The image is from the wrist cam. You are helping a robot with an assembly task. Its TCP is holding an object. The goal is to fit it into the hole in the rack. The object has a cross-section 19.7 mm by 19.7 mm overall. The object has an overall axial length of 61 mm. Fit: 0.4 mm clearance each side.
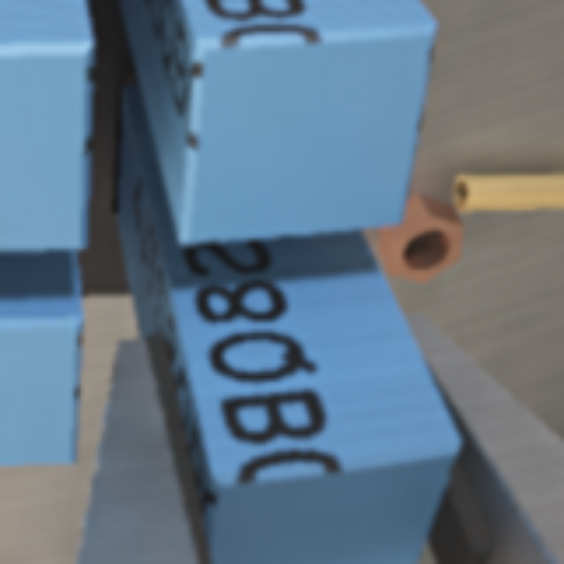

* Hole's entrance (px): (198, 142)
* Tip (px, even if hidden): (200, 148)
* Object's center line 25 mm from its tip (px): (240, 275)
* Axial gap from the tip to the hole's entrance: 2 mm
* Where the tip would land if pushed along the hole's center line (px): (198, 140)
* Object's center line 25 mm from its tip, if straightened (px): (240, 276)

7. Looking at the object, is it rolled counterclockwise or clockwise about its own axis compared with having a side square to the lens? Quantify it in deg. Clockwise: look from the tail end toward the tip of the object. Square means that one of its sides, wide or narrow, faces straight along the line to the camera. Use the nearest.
Clockwise, 18°

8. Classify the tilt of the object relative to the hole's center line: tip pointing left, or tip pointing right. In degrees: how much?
0°
